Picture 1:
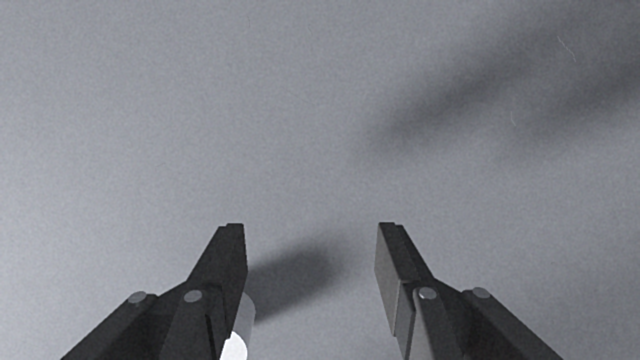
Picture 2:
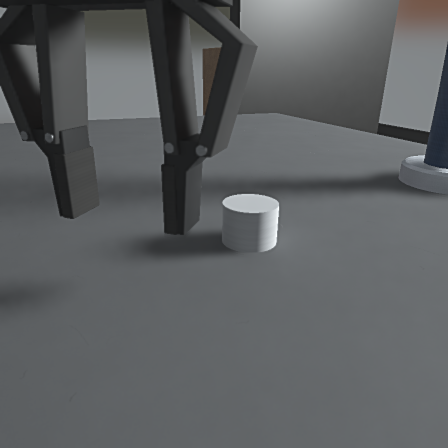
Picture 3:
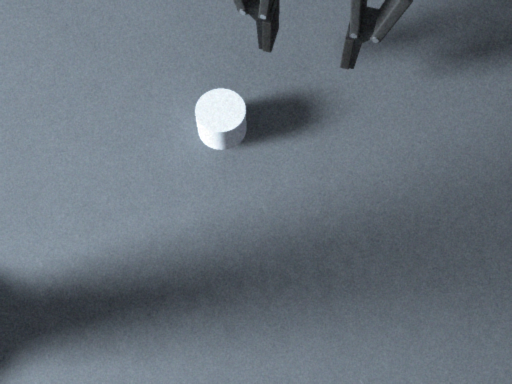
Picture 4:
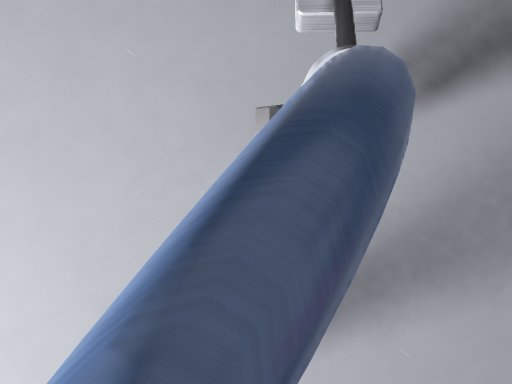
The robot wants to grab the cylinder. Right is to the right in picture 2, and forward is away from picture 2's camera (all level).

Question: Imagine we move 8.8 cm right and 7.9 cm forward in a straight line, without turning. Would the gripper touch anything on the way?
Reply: No.
